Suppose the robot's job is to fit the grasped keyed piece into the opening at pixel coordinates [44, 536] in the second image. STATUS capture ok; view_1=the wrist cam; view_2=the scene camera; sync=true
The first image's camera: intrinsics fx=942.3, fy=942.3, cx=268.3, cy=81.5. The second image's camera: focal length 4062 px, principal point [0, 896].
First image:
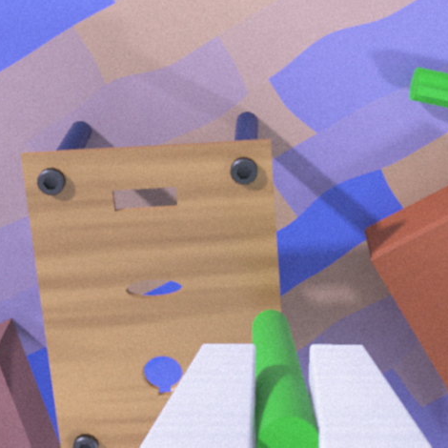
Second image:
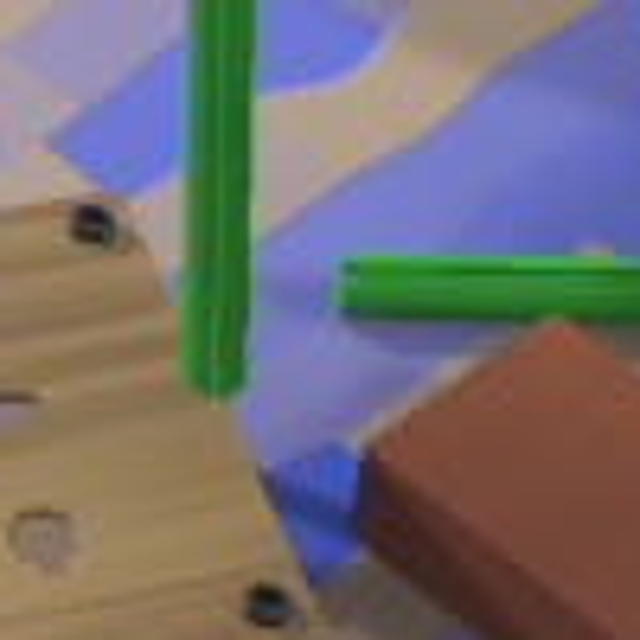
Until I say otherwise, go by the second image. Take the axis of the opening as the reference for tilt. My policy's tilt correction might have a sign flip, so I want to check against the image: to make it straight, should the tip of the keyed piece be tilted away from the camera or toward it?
The tip should be tilted away from the camera.
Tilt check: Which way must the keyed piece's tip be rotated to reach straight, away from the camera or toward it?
The tip must be rotated 20° away from the camera.
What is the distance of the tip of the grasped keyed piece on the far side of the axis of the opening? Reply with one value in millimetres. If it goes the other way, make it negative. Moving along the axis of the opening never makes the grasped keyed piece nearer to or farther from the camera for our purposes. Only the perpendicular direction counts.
20.8
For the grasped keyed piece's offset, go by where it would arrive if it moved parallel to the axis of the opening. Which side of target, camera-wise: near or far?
Far.
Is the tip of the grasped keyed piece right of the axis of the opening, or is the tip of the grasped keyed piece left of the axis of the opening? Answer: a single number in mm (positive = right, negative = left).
16.1
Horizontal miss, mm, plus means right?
16.1 mm
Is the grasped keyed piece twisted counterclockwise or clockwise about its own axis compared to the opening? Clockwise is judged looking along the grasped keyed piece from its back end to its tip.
clockwise
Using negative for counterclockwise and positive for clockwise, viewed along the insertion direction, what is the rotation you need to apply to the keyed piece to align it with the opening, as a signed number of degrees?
-4°
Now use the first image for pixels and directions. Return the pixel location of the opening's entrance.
[162, 374]
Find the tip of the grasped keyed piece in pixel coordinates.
[270, 328]
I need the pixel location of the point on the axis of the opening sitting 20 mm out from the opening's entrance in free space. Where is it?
[151, 435]
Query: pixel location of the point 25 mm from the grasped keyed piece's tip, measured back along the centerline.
[274, 352]
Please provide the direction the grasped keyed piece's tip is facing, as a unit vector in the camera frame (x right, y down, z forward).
[-0.02, 0.09, 1.00]
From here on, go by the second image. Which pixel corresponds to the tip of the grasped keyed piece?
[212, 381]
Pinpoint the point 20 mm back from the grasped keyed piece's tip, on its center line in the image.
[216, 210]
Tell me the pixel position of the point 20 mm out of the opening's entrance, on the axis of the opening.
[58, 406]
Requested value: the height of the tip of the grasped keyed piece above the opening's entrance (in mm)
5.5
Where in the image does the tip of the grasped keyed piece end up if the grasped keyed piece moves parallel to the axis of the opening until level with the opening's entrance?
[207, 416]
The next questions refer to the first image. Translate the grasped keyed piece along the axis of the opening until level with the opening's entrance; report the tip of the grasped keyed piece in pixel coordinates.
[270, 314]
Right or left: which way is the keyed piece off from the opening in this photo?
It's off to the right.
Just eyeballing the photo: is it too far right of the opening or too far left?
It's too far right.
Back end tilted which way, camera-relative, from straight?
Toward the camera.
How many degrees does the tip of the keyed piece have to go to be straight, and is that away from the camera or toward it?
21°, toward the camera
